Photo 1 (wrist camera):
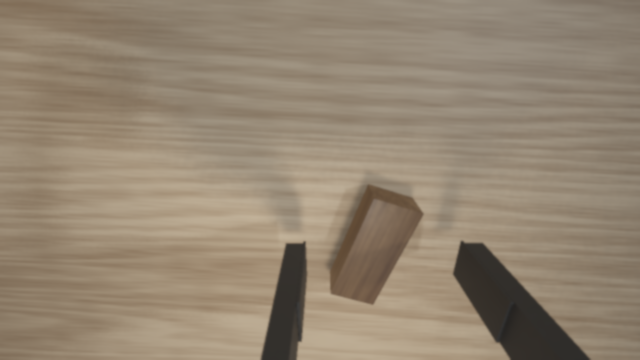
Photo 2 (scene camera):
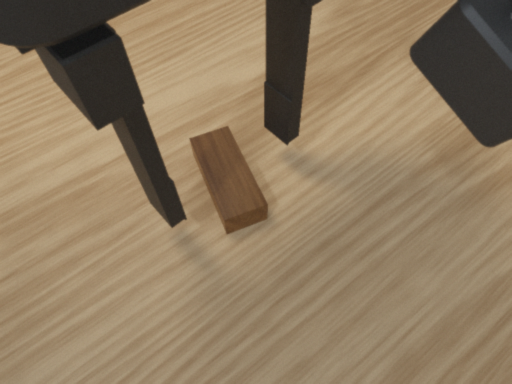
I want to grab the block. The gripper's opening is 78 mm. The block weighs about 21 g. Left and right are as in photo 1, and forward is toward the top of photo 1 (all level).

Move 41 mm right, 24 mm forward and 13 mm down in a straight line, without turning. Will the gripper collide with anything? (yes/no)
yes
